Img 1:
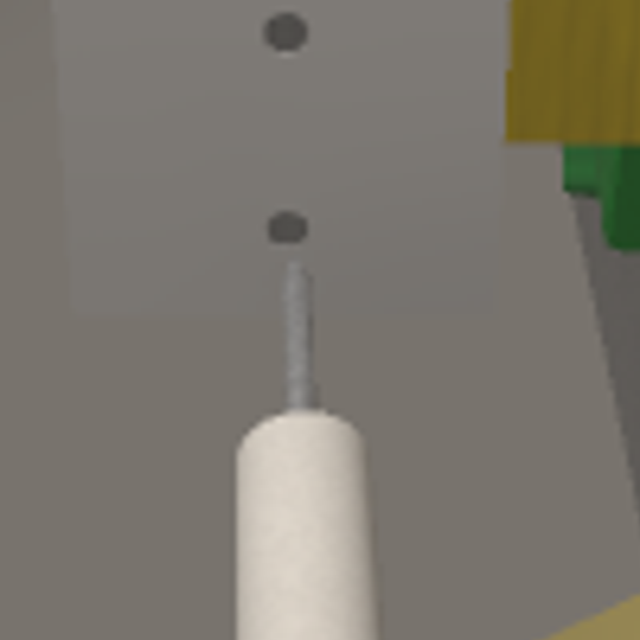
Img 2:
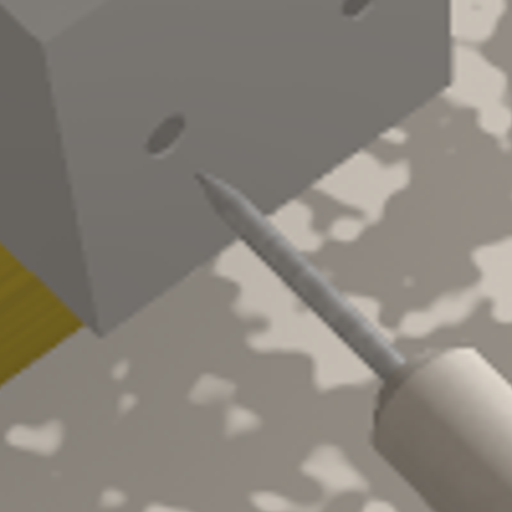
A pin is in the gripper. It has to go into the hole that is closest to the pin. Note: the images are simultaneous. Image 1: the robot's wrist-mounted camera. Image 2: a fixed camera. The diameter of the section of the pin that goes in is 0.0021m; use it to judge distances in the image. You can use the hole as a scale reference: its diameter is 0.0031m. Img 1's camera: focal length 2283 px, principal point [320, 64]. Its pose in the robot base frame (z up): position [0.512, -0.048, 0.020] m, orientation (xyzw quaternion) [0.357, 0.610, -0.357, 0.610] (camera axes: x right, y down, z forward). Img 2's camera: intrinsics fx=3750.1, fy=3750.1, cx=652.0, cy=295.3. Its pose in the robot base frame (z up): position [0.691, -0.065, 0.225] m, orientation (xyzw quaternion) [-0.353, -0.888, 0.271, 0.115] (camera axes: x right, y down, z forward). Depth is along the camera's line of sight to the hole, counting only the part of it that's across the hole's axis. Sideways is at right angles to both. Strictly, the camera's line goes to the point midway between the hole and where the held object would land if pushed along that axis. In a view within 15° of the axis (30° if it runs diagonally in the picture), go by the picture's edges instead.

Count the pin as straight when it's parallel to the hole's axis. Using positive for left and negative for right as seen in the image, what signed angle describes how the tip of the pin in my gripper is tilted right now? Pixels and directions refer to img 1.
2°

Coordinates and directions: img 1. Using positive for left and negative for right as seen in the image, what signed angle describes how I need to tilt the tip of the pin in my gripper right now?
-2°

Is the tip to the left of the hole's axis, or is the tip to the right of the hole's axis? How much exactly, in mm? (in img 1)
Right, 1 mm

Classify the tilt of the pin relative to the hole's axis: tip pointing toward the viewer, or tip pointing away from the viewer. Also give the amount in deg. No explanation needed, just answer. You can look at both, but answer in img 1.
Toward, 1°
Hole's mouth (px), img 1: [287, 231]
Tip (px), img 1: [295, 256]
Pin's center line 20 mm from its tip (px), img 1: [302, 427]
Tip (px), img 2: [196, 171]
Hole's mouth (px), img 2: [167, 136]
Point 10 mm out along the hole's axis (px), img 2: [263, 225]
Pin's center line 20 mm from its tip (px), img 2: [387, 363]
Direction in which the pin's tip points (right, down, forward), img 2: [-0.67, -0.64, 0.38]
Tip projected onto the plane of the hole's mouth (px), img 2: [166, 143]
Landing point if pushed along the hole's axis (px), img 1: [295, 233]
